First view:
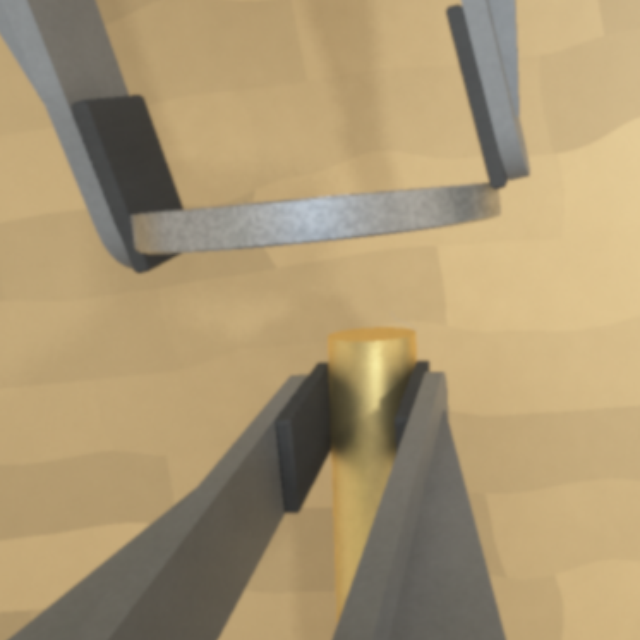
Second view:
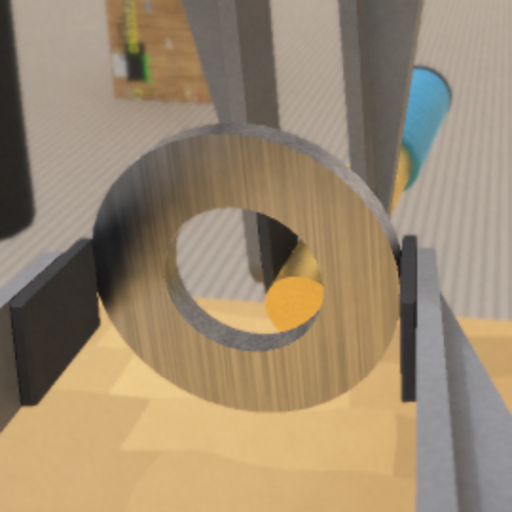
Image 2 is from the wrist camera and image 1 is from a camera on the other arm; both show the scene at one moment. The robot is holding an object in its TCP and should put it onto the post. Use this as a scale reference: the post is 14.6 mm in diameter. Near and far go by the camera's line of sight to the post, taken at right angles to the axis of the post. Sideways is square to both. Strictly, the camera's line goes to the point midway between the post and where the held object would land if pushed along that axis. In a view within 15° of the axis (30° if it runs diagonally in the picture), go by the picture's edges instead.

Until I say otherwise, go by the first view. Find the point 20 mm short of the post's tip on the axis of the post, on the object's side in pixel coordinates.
(368, 214)
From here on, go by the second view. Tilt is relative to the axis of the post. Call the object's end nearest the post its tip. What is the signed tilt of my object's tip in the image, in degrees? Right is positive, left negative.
-2°
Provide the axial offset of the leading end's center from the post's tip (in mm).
18
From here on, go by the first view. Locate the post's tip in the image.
(372, 333)
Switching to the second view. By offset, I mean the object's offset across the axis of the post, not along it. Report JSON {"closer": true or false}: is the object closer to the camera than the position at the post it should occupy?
{"closer": true}
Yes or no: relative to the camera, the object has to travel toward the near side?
No
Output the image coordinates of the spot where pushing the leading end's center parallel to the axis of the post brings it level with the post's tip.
(292, 208)
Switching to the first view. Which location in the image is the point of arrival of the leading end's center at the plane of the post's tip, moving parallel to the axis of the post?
(333, 359)
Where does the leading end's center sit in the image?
(329, 230)
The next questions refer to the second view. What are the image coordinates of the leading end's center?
(252, 265)
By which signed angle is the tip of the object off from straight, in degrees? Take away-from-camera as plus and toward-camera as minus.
+4°
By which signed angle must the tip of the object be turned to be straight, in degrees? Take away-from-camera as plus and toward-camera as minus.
-4°
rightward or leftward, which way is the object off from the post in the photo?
leftward
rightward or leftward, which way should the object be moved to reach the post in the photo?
rightward
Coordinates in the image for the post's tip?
(302, 310)
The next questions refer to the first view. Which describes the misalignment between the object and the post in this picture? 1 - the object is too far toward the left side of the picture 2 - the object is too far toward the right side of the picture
1
